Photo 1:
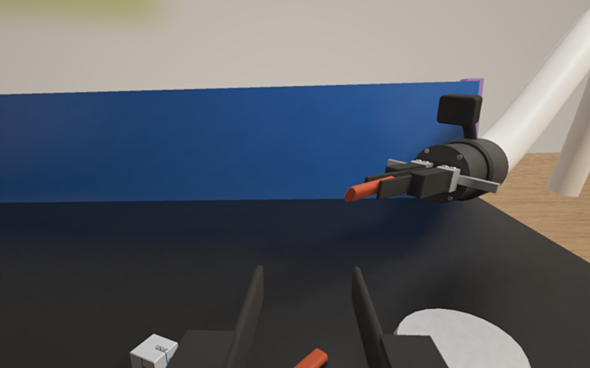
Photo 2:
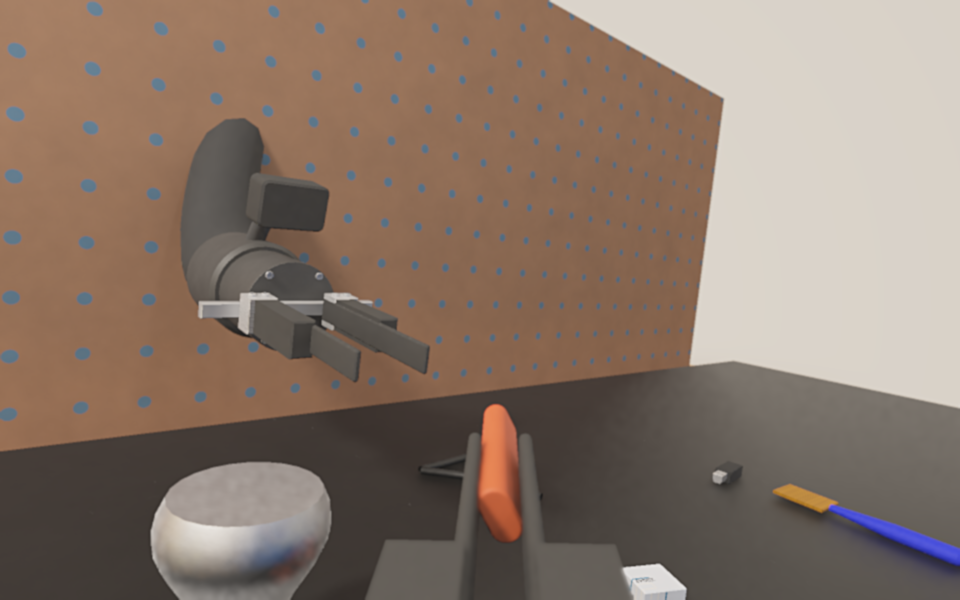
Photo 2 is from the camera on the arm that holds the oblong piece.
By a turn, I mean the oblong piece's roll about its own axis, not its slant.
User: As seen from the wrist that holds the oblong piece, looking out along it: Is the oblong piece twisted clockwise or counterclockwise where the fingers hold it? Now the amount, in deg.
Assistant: counterclockwise, 27 degrees

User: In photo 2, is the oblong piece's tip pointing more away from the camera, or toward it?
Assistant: away

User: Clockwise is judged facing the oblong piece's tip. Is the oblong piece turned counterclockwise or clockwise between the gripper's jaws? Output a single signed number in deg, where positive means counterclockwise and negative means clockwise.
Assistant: -27

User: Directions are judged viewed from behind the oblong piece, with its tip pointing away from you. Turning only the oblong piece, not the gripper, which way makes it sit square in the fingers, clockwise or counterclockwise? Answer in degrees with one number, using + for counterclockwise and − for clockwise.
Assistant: -27

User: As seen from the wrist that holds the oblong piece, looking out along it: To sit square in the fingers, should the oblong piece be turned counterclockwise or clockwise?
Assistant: clockwise
